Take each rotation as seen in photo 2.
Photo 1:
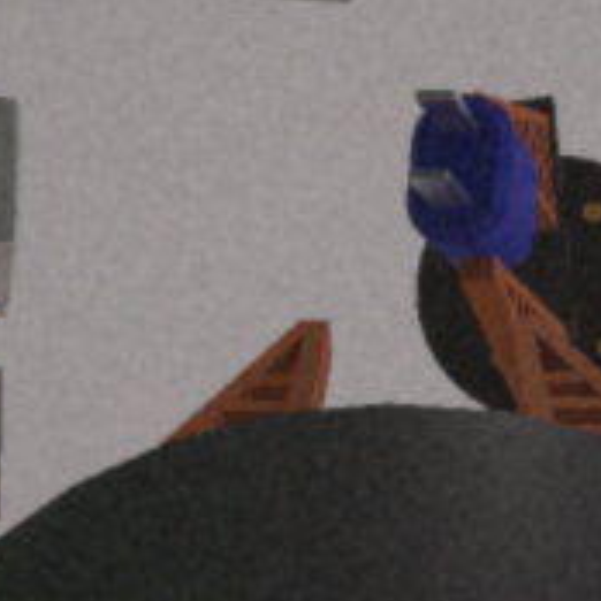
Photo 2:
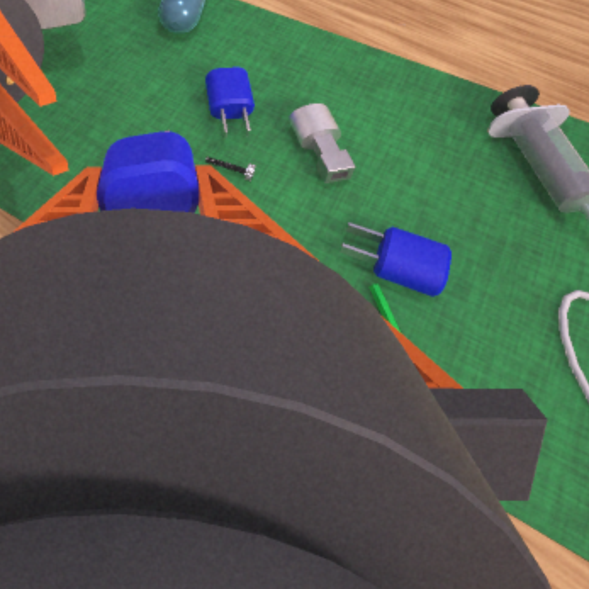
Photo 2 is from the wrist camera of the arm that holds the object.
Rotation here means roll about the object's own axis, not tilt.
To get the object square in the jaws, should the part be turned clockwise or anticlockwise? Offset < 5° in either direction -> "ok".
Clockwise
